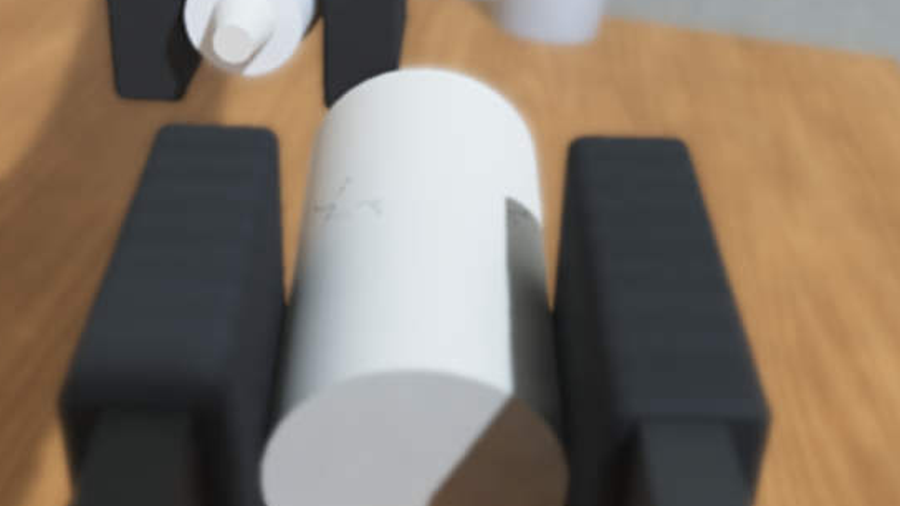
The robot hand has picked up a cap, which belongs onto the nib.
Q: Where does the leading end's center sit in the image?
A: (422, 168)
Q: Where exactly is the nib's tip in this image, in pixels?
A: (233, 43)
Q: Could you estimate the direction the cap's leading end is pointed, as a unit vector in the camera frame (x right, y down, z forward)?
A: [0.00, -0.60, 0.80]
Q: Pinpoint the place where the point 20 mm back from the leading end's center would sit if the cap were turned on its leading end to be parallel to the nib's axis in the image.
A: (406, 322)
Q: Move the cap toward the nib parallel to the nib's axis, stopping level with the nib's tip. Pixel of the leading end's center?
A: (435, 45)
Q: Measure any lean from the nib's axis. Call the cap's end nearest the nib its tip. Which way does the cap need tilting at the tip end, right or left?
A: Right
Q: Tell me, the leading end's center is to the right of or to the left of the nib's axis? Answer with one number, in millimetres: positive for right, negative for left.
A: 16
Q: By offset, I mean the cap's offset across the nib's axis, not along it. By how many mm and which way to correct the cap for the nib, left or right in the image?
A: 16 mm left
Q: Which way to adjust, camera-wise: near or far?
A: Far.
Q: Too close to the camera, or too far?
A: Too close.
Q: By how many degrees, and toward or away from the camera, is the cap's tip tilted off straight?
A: 4 degrees, toward the camera.
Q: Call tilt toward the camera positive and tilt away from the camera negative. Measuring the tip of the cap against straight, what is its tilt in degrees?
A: +4°
